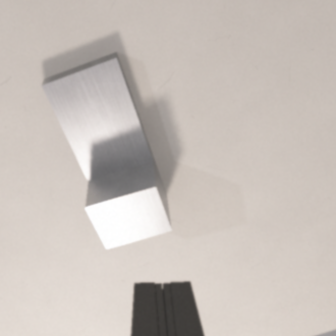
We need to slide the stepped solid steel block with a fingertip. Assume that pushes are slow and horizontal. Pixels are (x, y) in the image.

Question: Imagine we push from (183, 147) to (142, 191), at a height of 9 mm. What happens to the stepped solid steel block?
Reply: It slides, and turns clockwise by about 30° (seen from above).
